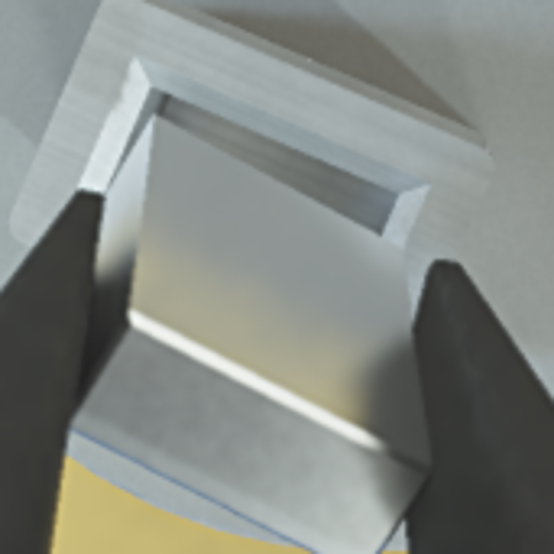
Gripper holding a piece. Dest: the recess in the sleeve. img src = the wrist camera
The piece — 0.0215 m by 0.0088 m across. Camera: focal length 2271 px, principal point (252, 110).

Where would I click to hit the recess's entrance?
(248, 195)
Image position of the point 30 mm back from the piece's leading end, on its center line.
(249, 408)
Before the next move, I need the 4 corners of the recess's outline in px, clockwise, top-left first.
(147, 85), (399, 195), (351, 305), (100, 195)
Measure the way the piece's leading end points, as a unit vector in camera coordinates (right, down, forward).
[0.00, -0.34, 0.94]
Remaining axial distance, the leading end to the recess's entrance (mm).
Unclear when looking along the axis: probably 4 to 24 mm. A side view would settle it.
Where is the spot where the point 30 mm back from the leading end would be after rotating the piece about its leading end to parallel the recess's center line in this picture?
(205, 260)
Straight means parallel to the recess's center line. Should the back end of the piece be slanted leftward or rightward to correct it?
It should be slanted leftward.
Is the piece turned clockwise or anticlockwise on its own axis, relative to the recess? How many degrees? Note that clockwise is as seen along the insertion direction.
clockwise, 7 degrees
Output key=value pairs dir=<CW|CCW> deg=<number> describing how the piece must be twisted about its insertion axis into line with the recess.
dir=CCW deg=7
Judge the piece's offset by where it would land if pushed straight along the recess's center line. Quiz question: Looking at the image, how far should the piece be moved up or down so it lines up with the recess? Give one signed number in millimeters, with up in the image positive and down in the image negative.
+1.5 mm
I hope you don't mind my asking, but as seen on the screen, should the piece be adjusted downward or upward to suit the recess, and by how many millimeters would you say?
Upward, 1.5 mm
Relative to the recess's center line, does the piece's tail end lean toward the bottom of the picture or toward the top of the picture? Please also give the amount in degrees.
down, 18 degrees
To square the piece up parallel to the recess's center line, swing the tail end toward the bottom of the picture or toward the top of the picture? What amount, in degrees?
up, 18 degrees
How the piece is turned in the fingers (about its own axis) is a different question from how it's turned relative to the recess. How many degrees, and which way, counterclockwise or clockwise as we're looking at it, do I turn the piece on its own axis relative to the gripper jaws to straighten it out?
18 degrees counterclockwise
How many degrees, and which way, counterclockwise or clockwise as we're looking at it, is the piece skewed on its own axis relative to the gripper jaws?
18 degrees clockwise
